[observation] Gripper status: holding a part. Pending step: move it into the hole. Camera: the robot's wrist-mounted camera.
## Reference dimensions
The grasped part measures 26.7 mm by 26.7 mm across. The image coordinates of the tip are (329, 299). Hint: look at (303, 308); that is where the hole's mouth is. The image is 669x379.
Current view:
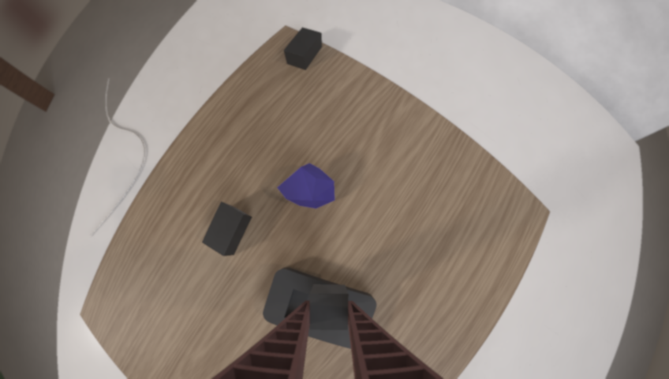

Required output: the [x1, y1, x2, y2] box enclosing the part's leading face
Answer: [313, 284, 344, 314]
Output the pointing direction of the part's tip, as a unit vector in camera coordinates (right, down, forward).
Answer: [-0.01, 0.20, 0.98]
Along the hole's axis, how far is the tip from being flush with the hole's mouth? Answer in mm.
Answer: Can't tell exactly from this far: about 0 to 22 mm. A closer look would help.
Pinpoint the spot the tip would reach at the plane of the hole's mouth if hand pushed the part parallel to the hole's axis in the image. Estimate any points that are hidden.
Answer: (329, 296)
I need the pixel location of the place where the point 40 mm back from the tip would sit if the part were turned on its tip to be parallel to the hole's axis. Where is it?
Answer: (328, 311)
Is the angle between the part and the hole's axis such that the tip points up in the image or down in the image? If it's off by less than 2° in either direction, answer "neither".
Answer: neither
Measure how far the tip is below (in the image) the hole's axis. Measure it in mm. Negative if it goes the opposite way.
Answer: -12.1
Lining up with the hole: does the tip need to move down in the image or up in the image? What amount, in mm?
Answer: down, 12.1 mm
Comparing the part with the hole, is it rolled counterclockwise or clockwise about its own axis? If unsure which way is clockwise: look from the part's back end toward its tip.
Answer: counterclockwise
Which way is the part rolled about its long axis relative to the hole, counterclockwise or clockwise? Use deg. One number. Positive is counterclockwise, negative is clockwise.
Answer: 18
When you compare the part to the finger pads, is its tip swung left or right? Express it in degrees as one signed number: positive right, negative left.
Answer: 0
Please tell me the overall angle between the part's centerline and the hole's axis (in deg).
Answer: 1°
